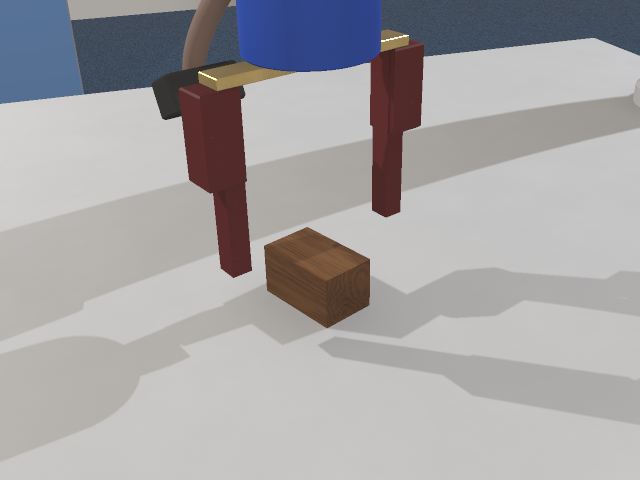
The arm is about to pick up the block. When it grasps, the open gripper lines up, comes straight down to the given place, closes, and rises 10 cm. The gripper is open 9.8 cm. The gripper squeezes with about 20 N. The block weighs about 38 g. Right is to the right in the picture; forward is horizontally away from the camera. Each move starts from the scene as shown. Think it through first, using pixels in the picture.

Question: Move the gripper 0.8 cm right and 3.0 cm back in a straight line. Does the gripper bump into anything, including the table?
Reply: Path of the gripper's tip: (315, 238) to (329, 264)
Height above the table: 4.2 cm to 4.2 cm
Nothing is in the way.
Answer: No

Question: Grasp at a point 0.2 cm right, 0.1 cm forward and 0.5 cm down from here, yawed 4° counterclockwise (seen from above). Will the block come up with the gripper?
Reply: Open fingertips: (253, 275) and (377, 218)
Their height above the table: 3.7 cm
Way in: clear.
Between the pads: nothing. They close 0.5 cm short of it.
Answer: No.

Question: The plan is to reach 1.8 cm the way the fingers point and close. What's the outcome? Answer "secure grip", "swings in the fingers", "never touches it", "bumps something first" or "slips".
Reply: Open fingertips: (247, 293) and (378, 239)
Their height above the table: 2.4 cm
Way in: clear.
The fingers overlap it by 0.8 cm from their tips.
Width at the pads: 3.5 cm
Once gripped, the pads press on it head-on.
Weight: about 38 g
Center of mass: (316, 275), 0.1 cm horizontally from the middle of where it's gripped
The pads can hold that.
Answer: secure grip

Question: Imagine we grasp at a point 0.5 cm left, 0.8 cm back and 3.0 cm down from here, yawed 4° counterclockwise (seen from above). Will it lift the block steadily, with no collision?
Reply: Open fingertips: (243, 321) and (367, 259)
Their height above the table: 1.3 cm
Way in: clear.
The fingers overlap it by 2.0 cm from their tips.
Width at the pads: 3.4 cm
Once gripped, the pads press on it head-on.
Weight: about 38 g
Center of mass: (316, 275), 0.4 cm horizontally from the middle of where it's gripped
The pads can hold that.
Answer: Yes

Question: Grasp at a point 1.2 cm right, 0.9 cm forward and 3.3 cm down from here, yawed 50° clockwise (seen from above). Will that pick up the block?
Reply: Open fingertips: (260, 270) and (415, 286)
Their height above the table: 0.9 cm
Way in: clear.
The fingers overlap it by 2.3 cm from their tips.
They meet a corner or a slope.
That's too steep for friction to hold.
Answer: No

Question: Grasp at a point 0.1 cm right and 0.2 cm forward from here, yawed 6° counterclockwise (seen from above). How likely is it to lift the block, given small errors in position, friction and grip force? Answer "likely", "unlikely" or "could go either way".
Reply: Open fingertips: (253, 268) and (375, 210)
Their height above the table: 4.2 cm
Way in: clear.
Between the pads: nothing. They close 1.0 cm short of it.
Answer: unlikely

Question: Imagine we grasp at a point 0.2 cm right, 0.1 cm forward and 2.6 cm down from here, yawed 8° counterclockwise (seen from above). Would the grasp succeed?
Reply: Open fingertips: (260, 308) and (374, 245)
Their height above the table: 1.6 cm
Way in: clear.
The fingers overlap it by 1.6 cm from their tips.
Width at the pads: 3.4 cm
Once gripped, the pads press on it head-on.
Weight: about 38 g
Center of mass: (316, 275), 0.2 cm horizontally from the middle of where it's gripped
The pads can hold that.
Answer: Yes

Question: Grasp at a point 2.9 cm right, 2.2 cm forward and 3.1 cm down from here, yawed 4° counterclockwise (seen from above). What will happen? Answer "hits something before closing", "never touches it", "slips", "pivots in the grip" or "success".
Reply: Open fingertips: (303, 293) and (414, 238)
Their height above the table: 1.1 cm
Way in: a finger hits the block at (305, 269).
Answer: hits something before closing
